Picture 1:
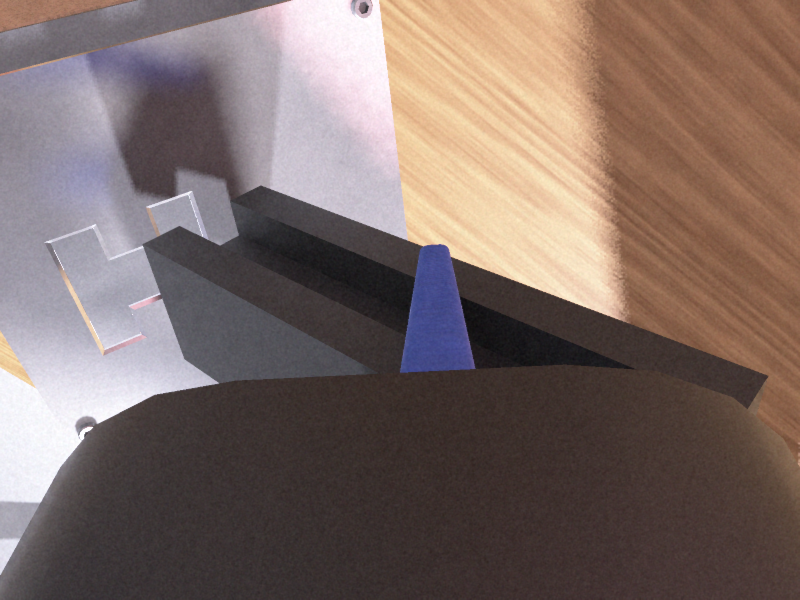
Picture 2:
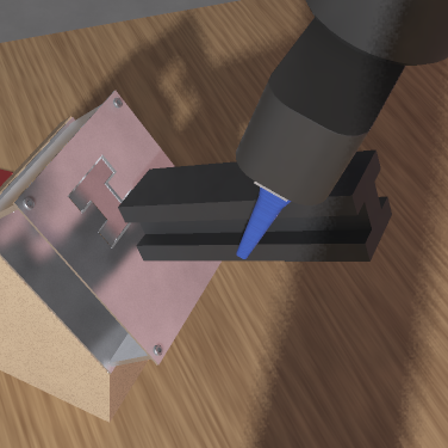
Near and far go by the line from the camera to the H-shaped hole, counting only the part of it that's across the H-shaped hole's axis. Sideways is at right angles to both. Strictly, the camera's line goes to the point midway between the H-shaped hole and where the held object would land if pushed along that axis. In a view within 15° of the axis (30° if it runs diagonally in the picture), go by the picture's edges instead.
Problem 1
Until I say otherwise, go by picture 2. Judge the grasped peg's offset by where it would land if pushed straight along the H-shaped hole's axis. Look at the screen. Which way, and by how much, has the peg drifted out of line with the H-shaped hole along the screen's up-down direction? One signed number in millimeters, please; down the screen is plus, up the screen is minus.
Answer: +14.6 mm
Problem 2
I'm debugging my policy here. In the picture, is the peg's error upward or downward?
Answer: Downward
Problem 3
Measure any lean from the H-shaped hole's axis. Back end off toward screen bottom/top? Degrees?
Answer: Toward screen bottom, 16°
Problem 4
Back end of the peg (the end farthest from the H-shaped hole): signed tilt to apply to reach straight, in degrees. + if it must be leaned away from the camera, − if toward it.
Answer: -7°
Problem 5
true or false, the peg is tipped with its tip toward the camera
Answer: true
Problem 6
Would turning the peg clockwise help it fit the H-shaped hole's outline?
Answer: No.
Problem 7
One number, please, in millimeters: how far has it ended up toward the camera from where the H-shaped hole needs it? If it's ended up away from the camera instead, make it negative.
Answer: -7.9 mm
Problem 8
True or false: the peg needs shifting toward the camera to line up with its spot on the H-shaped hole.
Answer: True
